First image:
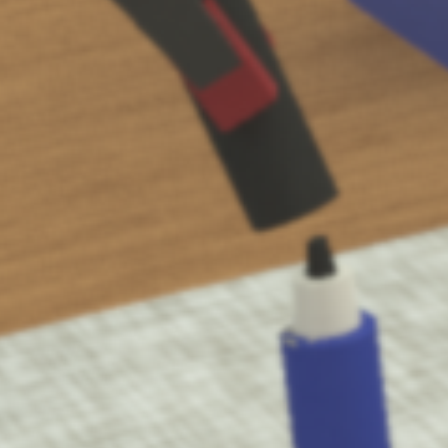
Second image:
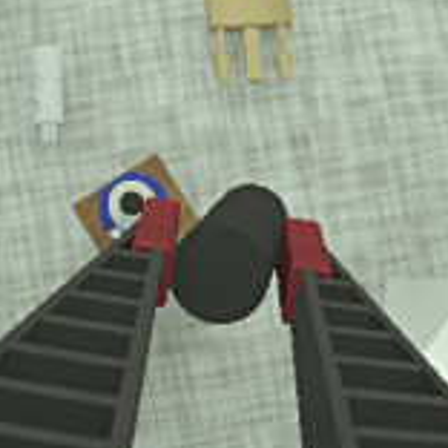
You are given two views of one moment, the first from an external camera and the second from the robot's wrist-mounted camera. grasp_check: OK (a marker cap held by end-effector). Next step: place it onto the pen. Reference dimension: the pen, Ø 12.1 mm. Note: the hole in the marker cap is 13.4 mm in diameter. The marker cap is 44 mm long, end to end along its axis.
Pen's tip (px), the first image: (317, 239)
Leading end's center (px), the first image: (296, 212)
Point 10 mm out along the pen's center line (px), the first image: (311, 187)
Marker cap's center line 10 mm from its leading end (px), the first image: (272, 160)
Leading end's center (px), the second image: (250, 221)
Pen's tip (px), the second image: (130, 200)
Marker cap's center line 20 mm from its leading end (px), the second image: (238, 242)
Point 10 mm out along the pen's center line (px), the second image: (127, 194)
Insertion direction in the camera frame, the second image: [-0.09, 0.15, 0.98]
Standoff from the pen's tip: 15.6 mm
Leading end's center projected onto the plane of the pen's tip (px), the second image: (244, 227)
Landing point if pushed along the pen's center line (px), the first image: (306, 295)

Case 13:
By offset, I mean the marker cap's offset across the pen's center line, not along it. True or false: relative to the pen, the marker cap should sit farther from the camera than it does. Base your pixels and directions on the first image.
True

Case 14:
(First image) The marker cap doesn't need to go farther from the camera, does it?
Yes, it does.

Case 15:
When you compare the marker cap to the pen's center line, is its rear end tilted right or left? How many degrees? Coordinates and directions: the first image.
17 degrees left

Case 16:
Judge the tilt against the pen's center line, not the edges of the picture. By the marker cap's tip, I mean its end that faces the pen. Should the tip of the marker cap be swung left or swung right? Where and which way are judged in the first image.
It should be swung left.

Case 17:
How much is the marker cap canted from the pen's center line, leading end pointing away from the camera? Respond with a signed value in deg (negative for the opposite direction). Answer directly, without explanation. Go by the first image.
-10

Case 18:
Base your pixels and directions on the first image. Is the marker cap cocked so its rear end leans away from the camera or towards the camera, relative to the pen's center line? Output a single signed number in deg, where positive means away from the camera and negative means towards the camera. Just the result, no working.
10
